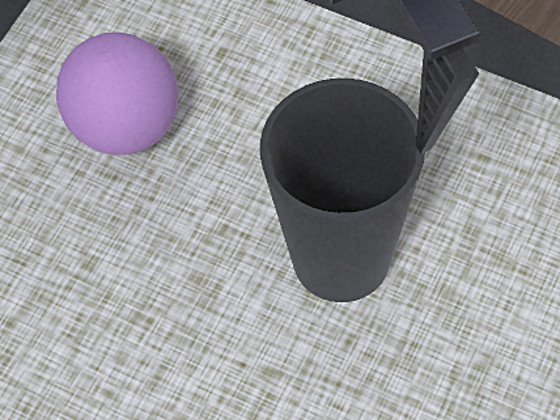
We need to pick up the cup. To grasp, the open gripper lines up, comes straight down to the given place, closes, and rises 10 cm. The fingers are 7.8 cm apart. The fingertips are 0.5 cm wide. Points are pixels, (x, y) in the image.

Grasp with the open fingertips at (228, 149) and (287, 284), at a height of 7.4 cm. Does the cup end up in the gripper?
No
